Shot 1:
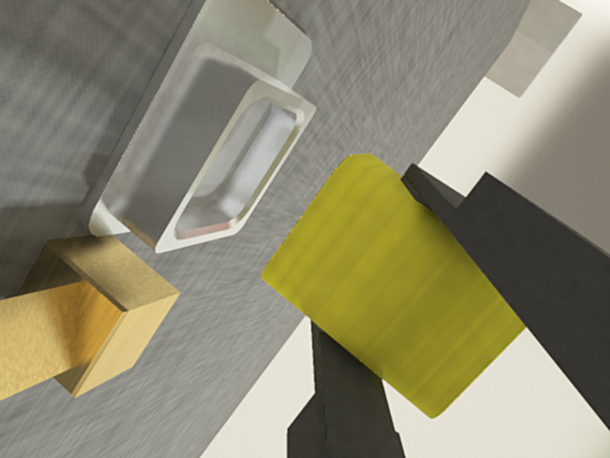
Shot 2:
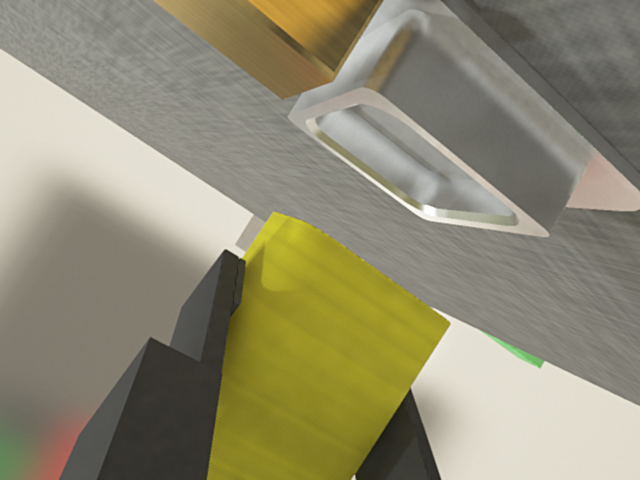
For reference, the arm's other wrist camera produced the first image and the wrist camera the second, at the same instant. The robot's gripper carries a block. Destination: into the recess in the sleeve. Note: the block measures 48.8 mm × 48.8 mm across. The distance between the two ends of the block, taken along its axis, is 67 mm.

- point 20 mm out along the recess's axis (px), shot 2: [367, 231]
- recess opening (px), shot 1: [245, 172]
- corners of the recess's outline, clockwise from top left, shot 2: [304, 125], [376, 104], [525, 224], [420, 212]
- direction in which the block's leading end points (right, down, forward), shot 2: [0.56, -0.83, 0.06]
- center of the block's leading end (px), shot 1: [319, 211]
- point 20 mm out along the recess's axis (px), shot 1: [289, 205]
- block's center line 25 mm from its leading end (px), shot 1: [377, 257]
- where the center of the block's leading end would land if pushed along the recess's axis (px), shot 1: [254, 163]

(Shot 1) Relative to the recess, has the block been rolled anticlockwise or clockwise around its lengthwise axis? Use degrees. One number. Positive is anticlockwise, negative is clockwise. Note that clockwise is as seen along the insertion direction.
2

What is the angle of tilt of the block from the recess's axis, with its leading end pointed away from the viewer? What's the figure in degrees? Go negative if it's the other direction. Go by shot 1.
-2
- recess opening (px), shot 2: [403, 170]
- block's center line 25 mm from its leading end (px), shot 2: [306, 337]
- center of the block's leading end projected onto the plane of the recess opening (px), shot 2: [406, 177]
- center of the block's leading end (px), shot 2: [355, 263]

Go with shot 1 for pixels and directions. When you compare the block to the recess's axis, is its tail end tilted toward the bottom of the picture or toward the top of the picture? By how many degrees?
1 degree down
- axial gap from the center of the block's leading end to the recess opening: 29 mm

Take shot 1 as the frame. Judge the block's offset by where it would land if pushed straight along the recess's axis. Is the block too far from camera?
Yes

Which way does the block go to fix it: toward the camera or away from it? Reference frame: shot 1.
Toward the camera, 3 mm.

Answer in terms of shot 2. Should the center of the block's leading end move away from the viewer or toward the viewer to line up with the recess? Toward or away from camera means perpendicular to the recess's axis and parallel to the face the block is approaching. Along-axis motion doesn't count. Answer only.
toward

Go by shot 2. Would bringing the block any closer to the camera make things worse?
No
